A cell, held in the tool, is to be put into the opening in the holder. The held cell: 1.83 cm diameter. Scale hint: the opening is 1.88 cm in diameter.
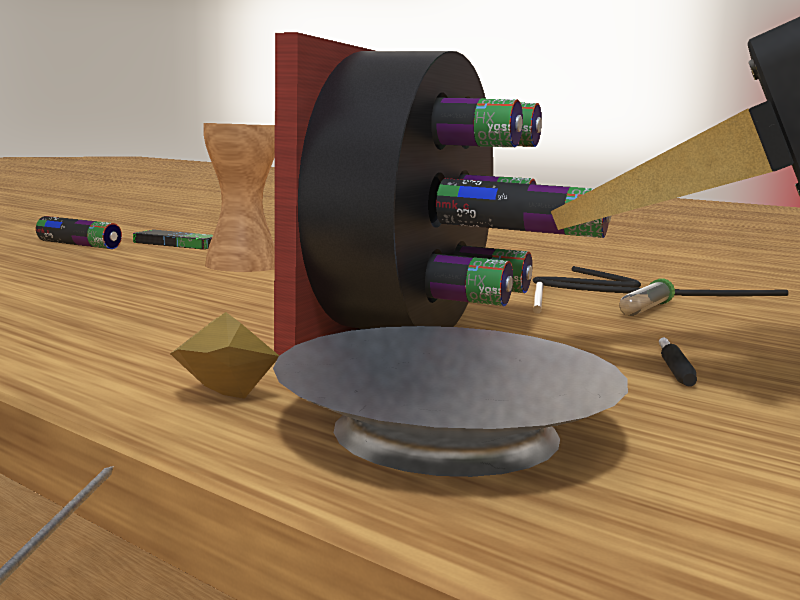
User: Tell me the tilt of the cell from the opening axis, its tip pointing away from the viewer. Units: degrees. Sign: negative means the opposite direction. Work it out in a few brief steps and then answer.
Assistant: If it were straight, the cell would be seen about 70° from end-on
It's seen about 71° from end-on
Its tail end leans 71 - 70 = 1° away from the viewer, so its tip points toward the viewer
Answer: -1
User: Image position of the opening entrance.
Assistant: x=438, y=200
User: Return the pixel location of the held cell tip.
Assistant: x=443, y=201
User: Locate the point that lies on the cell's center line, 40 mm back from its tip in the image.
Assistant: x=541, y=208
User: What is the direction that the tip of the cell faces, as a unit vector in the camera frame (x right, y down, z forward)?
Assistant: [-0.93, -0.12, 0.36]
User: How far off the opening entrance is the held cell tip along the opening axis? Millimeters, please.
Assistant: 2.7 mm
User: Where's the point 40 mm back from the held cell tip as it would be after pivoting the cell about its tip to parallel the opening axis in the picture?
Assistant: x=540, y=207
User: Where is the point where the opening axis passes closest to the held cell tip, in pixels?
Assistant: x=444, y=200
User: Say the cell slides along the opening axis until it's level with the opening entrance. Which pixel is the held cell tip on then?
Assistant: x=437, y=200
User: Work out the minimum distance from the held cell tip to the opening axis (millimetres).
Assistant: 1.4 mm
